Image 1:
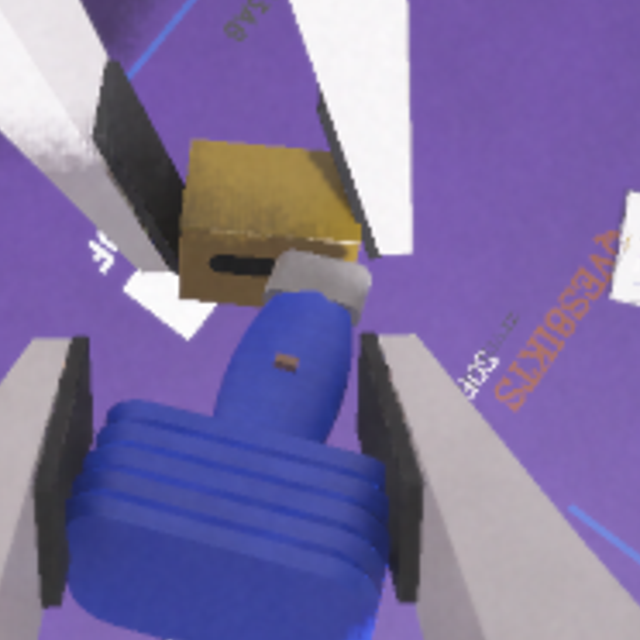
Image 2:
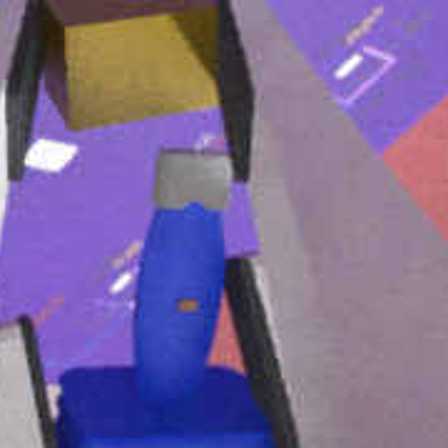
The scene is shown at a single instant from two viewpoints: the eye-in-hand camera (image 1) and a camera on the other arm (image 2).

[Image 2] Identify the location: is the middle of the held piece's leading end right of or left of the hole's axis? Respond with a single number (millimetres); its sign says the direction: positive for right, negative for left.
14.2

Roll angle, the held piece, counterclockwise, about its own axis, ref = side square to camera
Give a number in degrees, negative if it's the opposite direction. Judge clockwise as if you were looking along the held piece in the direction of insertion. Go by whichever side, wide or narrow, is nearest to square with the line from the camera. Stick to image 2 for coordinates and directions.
-23

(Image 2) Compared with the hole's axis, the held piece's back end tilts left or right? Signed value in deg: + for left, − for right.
8

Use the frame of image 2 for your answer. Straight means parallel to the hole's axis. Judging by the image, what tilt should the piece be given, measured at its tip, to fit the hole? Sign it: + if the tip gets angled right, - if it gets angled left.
-8°

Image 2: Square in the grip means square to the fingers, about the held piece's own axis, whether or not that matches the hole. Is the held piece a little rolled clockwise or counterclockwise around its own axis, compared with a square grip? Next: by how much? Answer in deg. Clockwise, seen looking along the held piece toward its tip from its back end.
clockwise, 2°

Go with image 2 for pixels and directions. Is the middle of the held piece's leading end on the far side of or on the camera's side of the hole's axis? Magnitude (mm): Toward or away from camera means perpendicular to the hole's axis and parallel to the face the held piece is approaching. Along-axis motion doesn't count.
camera's side, 6.4 mm

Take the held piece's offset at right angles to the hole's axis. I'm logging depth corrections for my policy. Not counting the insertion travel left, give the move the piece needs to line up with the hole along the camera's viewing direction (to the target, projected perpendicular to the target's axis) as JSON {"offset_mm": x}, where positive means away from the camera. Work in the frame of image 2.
{"offset_mm": 6.4}

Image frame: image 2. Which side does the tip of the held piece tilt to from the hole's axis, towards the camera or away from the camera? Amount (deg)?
away, 15°
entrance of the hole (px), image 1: x=254, y=266
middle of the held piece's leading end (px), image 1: x=325, y=268
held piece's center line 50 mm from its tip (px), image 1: x=240, y=507
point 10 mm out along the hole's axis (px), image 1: x=250, y=314
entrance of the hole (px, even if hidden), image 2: x=122, y=102
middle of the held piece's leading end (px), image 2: x=196, y=152
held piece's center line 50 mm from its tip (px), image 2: x=164, y=416
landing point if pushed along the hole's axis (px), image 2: x=195, y=116
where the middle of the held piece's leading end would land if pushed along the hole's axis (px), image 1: x=326, y=232
